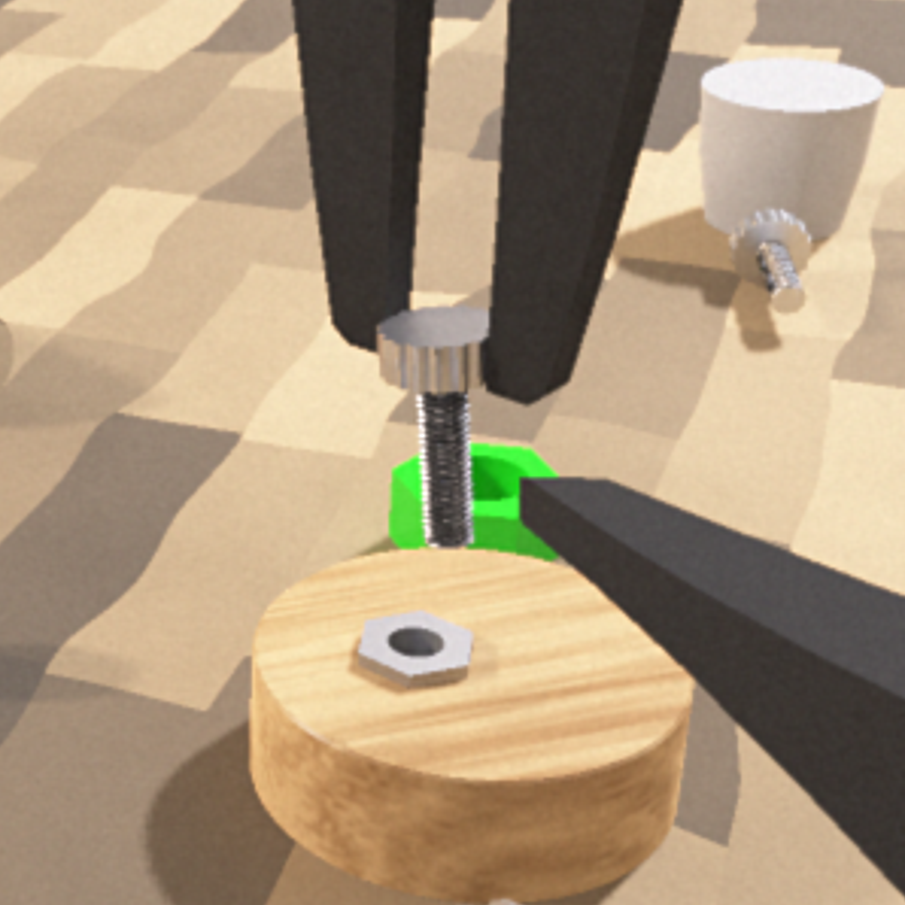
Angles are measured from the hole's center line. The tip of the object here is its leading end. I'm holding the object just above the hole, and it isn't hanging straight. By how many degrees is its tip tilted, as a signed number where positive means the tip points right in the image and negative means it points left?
5.4°
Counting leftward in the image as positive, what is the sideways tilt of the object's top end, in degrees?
5.4°
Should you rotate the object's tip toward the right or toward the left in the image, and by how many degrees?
Toward the left, 5.4°
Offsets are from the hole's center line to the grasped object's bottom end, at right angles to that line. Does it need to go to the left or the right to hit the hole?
left
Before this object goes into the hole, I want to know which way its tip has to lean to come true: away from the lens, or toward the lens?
Away from the lens
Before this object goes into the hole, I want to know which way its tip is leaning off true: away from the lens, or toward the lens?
Toward the lens
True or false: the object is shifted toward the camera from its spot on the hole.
True
